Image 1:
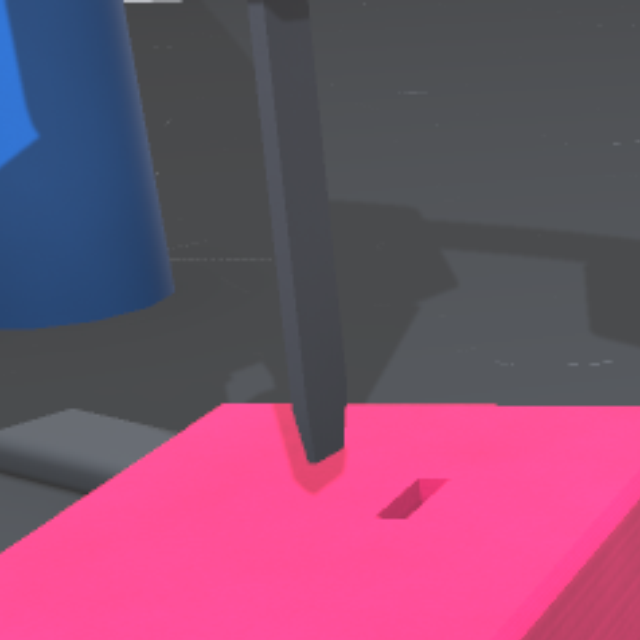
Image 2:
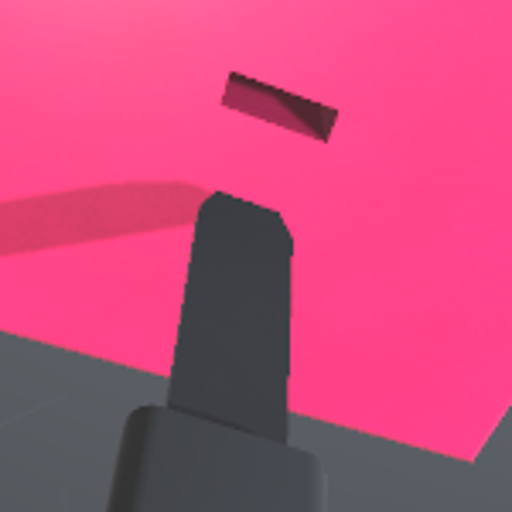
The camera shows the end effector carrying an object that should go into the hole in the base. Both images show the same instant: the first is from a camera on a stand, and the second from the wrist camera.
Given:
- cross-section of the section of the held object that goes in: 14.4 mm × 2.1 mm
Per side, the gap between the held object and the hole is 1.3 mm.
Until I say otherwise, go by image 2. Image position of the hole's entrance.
(280, 107)
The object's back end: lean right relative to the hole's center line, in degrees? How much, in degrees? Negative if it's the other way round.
-4.3
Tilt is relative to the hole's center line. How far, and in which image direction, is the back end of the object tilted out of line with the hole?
4.3° to the left
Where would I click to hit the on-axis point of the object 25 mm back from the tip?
(239, 285)
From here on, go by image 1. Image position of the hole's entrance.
(412, 497)
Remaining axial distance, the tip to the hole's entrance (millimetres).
6 mm
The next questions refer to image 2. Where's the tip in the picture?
(247, 204)
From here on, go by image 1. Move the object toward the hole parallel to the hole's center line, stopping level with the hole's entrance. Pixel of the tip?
(332, 494)
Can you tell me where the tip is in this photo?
(326, 456)
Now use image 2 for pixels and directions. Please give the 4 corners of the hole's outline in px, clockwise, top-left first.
(230, 70), (340, 110), (326, 143), (219, 105)
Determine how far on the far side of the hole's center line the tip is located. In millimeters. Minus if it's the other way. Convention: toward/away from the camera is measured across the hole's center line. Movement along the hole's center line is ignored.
10
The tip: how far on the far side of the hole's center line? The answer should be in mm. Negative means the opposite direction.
10
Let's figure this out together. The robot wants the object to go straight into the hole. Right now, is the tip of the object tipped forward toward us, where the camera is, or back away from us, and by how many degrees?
Back away from us, 3.2 degrees.
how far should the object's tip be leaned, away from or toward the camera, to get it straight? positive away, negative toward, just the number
-3.2°
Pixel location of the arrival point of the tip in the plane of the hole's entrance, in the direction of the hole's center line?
(245, 186)
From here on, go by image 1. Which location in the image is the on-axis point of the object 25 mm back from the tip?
(307, 275)
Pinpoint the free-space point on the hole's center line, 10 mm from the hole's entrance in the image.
(402, 429)
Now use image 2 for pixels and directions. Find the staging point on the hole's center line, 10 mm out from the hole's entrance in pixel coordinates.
(284, 138)
